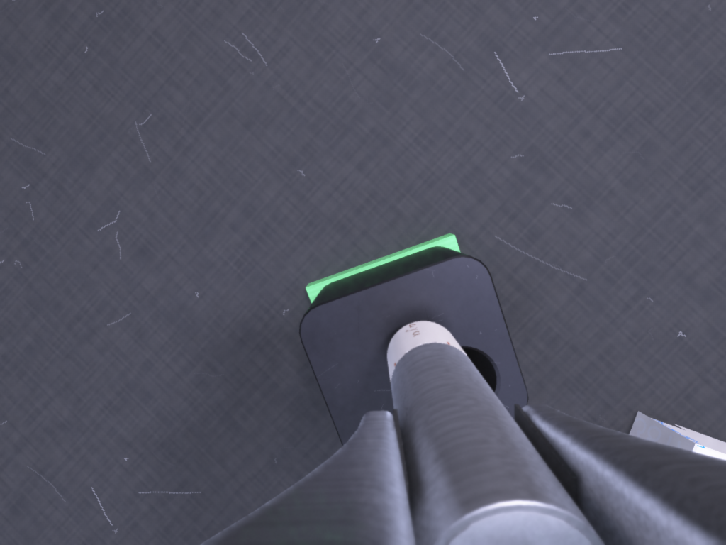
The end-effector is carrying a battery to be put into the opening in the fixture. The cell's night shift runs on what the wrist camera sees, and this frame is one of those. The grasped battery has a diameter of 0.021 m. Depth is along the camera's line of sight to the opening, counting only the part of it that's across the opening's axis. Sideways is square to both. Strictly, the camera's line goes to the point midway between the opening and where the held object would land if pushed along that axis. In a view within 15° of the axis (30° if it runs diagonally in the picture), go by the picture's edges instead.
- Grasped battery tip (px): (422, 355)
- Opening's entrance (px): (461, 383)
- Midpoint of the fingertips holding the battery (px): (455, 425)
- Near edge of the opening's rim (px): (446, 352)
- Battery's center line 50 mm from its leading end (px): (467, 468)
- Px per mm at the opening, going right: 3.2
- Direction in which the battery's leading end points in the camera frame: [0.02, -0.14, 0.99]
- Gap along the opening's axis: 7 mm
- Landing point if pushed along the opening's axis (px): (419, 347)
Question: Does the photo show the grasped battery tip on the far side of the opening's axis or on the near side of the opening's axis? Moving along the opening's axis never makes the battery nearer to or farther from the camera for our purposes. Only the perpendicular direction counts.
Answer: Near side
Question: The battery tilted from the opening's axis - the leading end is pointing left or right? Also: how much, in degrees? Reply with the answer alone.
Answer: 0°
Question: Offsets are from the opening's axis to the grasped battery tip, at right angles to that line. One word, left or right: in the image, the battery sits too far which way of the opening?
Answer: left
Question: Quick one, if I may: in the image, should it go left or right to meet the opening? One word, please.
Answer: right
